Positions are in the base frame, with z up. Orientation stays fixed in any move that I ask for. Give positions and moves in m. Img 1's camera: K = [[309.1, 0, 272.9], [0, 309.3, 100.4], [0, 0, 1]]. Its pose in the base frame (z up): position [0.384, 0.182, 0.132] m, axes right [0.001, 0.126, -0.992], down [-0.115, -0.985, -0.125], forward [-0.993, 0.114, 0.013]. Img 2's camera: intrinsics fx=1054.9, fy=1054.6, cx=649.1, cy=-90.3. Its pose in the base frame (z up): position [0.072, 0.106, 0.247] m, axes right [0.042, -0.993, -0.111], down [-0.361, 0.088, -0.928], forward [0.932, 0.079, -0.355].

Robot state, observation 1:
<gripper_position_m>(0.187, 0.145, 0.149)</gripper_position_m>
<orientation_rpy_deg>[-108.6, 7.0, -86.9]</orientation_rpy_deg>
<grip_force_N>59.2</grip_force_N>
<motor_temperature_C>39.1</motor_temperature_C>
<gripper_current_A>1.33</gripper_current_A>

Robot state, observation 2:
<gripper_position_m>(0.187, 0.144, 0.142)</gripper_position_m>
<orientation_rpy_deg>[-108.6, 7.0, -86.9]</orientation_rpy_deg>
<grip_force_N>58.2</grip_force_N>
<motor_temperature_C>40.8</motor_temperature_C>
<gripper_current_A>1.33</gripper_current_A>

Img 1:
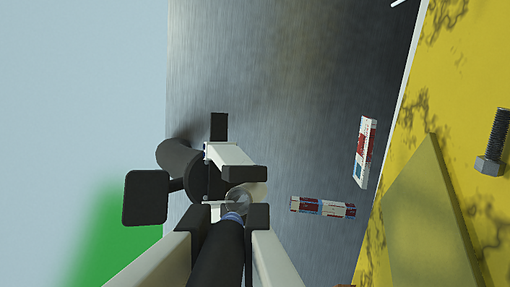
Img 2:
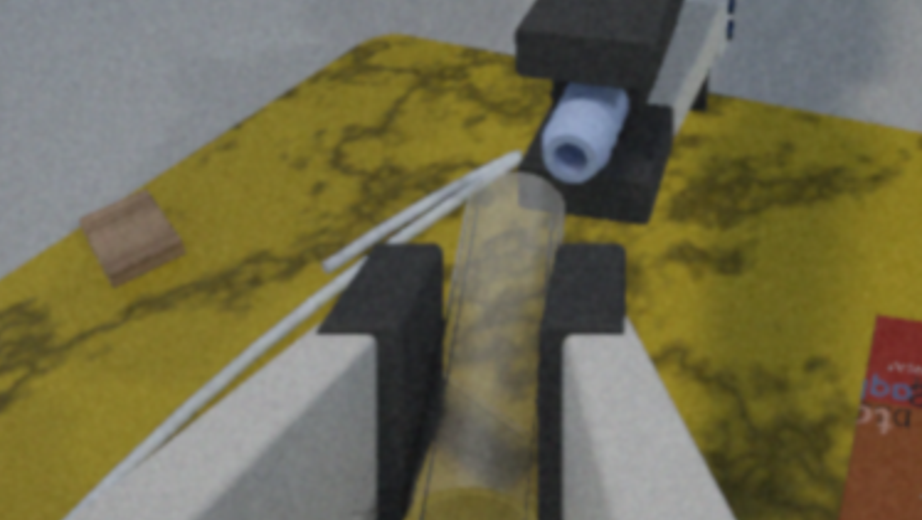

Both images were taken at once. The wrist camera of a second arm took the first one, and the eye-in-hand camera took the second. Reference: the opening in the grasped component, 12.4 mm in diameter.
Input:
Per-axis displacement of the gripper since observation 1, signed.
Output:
(0.000, -0.001, -0.007)

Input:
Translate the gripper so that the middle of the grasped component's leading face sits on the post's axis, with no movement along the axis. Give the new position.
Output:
(0.186, 0.138, 0.143)
